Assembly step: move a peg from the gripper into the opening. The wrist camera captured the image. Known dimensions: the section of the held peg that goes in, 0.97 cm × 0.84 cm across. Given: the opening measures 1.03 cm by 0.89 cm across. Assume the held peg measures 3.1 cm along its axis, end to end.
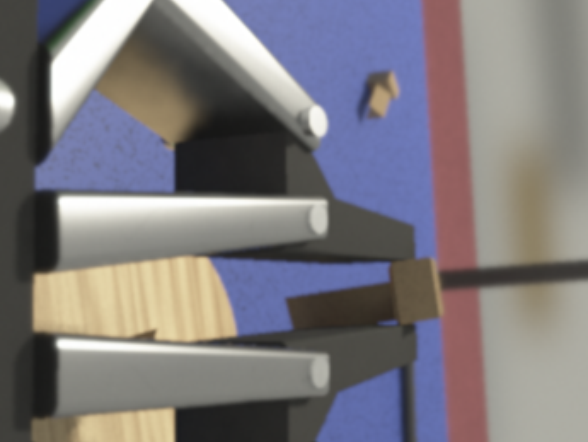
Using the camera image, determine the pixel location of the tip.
(290, 311)

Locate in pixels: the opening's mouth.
(143, 346)

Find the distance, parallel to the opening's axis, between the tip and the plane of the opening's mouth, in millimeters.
34 mm

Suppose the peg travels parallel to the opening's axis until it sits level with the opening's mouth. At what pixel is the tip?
(142, 321)

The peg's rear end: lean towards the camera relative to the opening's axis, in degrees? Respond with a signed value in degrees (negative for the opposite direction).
-16

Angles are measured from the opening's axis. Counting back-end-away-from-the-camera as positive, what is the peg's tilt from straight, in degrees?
16 degrees

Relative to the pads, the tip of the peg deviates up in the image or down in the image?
down

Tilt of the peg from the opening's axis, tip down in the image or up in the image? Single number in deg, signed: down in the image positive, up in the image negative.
6

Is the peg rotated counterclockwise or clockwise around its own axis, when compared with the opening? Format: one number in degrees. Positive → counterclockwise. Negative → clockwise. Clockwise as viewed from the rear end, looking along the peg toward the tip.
-8
